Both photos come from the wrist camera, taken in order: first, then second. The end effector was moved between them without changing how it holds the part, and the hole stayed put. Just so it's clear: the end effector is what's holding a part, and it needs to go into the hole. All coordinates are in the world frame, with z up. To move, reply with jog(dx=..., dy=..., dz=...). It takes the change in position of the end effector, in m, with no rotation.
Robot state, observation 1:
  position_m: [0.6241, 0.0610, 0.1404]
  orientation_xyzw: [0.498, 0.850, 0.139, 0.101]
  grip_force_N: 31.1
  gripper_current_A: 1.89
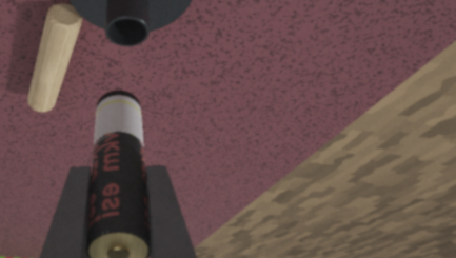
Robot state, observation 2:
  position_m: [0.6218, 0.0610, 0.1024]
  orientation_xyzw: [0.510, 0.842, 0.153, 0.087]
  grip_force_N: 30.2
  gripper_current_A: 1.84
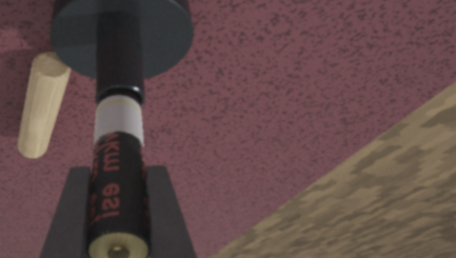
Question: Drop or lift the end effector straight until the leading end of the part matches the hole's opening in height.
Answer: jog(dx=0.0000, dy=0.0000, dz=-0.0049)
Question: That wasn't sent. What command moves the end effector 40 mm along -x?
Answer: jog(dx=-0.0400, dy=0.0000, dz=0.0000)
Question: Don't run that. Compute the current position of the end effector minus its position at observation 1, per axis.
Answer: [-0.0023, 0.0000, -0.0380]
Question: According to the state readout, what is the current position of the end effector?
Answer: [0.6218, 0.0610, 0.1024]
